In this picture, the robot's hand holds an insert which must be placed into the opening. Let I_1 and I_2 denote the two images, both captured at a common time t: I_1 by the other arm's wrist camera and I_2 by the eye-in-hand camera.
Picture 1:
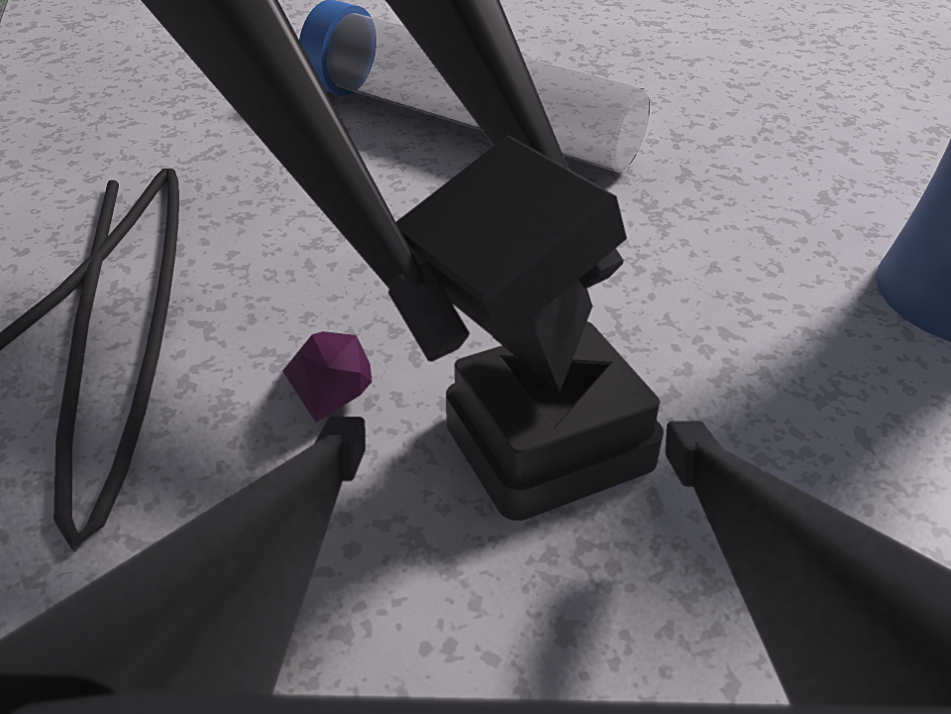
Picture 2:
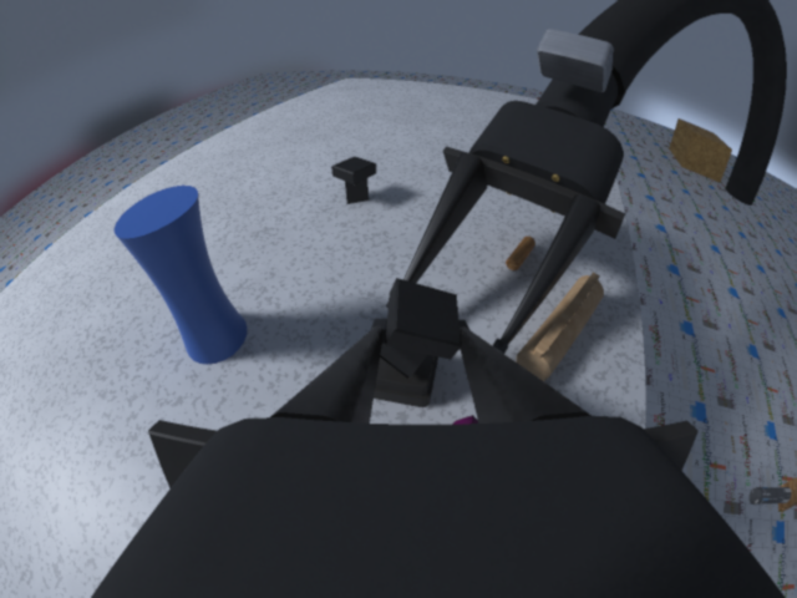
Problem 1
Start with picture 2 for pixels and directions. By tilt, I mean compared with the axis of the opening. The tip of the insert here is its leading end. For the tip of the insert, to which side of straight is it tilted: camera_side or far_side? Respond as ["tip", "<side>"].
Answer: ["tip", "far_side"]
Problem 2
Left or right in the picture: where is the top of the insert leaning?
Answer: Right
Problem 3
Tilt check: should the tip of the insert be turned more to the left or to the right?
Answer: right
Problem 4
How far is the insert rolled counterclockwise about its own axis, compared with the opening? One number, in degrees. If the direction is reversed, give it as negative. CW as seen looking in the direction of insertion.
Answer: 11
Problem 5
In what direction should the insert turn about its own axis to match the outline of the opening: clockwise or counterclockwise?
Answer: clockwise
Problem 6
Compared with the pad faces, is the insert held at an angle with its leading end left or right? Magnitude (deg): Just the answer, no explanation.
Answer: left, 20°
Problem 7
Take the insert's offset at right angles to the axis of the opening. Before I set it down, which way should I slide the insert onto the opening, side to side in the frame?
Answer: Right
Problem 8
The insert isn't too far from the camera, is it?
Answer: No, it isn't.
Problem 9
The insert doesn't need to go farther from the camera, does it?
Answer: Yes, it does.
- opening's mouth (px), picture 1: (555, 380)
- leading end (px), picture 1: (547, 344)
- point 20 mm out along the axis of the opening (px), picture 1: (561, 307)
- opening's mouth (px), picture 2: (400, 357)
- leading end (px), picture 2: (398, 356)
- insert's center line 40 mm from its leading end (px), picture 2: (428, 309)
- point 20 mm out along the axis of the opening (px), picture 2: (400, 334)
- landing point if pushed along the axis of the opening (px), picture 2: (399, 363)
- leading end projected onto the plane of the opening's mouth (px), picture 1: (545, 369)
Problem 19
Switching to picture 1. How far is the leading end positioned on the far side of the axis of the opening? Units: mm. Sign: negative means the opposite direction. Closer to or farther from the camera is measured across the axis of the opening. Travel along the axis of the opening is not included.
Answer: 3
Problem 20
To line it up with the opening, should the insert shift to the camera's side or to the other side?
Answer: the camera's side
